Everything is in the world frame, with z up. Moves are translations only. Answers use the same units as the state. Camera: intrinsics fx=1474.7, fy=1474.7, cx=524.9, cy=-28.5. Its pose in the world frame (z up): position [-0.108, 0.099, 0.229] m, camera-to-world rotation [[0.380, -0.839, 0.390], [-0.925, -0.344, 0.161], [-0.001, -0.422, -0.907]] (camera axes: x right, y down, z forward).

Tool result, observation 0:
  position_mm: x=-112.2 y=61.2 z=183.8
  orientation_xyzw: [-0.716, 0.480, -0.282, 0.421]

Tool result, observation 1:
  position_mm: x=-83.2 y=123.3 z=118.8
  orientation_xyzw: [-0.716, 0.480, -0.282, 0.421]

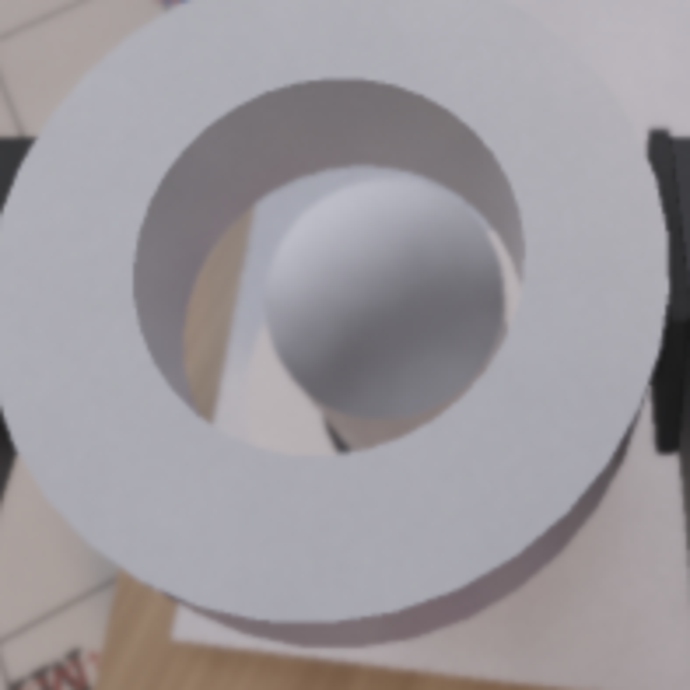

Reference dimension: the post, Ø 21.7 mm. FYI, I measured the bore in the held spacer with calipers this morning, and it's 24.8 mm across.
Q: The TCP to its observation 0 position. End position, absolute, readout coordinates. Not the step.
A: x=-112.2 y=61.2 z=183.8
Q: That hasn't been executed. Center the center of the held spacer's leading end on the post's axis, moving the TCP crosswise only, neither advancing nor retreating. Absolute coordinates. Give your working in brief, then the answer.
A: Now at x=-83.2 y=123.3 z=118.8
Move by x=7.1 y=3.2 z=0.0
x: -83.2 + 7.1 = -76.1
y: 123.3 + 3.2 = 126.5
z: 118.8 + 0.0 = 118.8
So: x=-76.1 y=126.5 z=118.8
